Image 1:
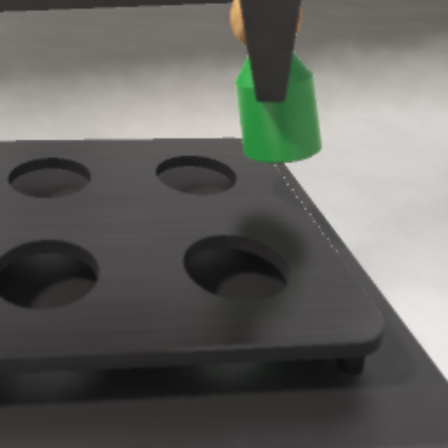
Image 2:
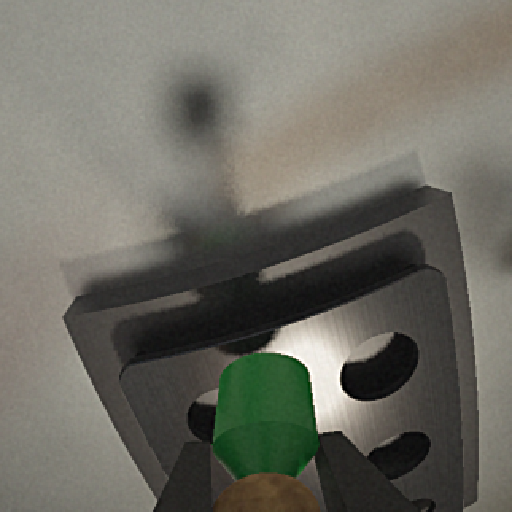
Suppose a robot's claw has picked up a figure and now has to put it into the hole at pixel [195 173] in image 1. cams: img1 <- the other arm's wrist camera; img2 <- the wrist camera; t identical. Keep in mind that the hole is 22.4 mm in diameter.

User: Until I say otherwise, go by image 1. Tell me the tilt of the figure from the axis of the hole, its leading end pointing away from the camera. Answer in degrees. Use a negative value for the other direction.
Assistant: -6
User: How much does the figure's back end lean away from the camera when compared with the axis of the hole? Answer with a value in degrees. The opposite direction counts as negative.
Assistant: 6
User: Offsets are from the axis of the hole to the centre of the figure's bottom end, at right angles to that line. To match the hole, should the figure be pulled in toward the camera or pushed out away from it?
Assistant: Pushed out
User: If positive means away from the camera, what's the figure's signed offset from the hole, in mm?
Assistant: -5.5 mm
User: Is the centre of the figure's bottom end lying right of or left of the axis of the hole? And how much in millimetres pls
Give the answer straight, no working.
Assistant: 21.8 mm right
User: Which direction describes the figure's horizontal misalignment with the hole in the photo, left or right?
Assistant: Right
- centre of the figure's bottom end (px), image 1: (282, 150)
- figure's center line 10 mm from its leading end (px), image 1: (277, 112)
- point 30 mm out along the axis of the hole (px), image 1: (203, 71)
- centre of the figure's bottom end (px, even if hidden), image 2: (265, 380)
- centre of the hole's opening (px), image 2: (230, 418)
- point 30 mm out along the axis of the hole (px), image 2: (239, 500)
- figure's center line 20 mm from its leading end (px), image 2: (265, 453)
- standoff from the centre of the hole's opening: 12.8 mm
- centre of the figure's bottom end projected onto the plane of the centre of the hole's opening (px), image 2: (258, 351)
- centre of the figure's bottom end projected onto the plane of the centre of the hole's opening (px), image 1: (277, 195)
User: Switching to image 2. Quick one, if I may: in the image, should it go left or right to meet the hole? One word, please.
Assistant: left
